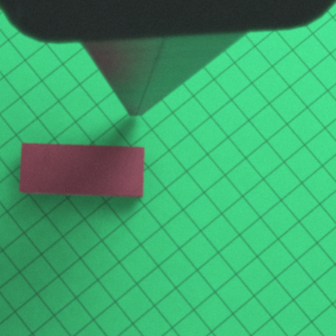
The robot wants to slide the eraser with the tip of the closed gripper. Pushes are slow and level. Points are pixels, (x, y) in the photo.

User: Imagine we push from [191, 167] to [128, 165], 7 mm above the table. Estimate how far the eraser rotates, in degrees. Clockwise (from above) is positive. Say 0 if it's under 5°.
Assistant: 0
